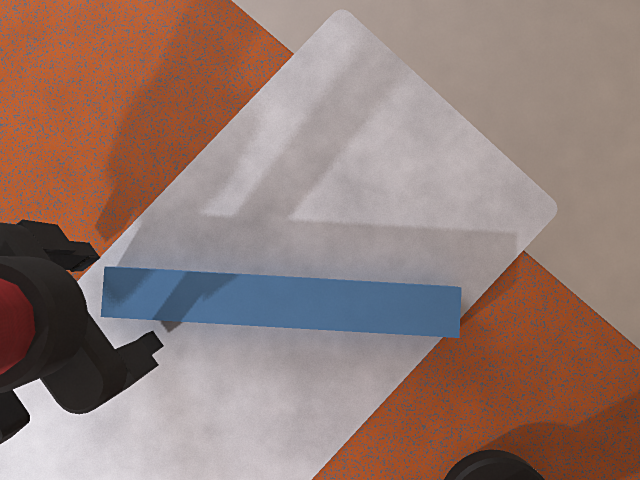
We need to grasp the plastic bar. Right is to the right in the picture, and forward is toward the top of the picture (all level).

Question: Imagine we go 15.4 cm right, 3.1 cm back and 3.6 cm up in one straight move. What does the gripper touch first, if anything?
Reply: The plastic bar
